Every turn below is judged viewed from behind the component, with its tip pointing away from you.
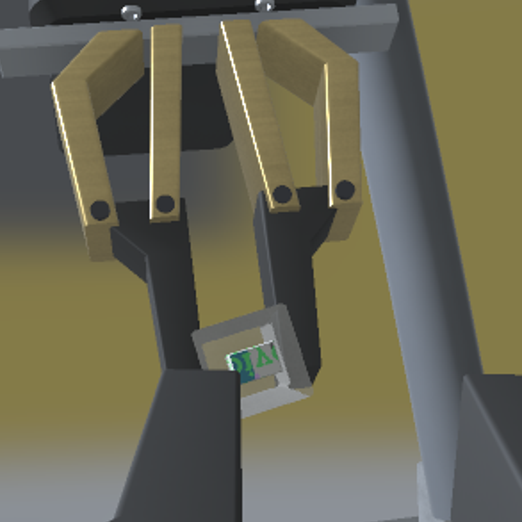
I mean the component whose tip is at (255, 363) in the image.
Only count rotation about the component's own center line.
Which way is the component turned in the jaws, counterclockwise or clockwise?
clockwise
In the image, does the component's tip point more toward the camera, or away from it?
toward
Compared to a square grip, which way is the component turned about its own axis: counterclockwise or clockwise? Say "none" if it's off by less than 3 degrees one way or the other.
clockwise
